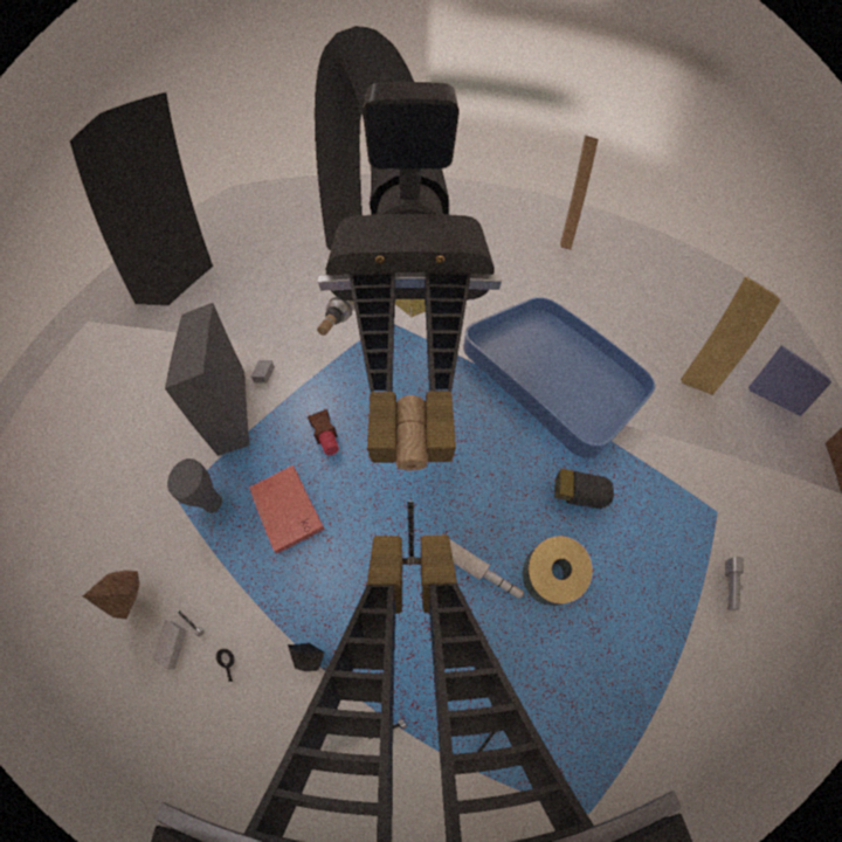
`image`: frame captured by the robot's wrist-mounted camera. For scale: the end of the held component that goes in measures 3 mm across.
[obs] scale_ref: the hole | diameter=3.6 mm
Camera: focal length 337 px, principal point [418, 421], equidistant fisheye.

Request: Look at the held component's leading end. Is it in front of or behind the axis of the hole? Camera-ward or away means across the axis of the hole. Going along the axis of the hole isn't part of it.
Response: behind
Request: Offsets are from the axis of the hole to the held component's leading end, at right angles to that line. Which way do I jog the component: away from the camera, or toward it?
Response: toward
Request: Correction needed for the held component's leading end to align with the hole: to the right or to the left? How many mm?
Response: 0.6 mm right
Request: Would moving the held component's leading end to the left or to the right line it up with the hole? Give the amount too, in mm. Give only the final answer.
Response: 0.6 mm right
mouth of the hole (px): [411, 466]
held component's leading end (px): [410, 501]
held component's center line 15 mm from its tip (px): [411, 538]
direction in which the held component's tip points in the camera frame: [-0.02, -0.91, 0.41]
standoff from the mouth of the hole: 13.6 mm
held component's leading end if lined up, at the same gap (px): [412, 499]
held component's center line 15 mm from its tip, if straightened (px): [411, 538]
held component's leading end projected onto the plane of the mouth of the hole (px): [410, 469]
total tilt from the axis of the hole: 3 deg
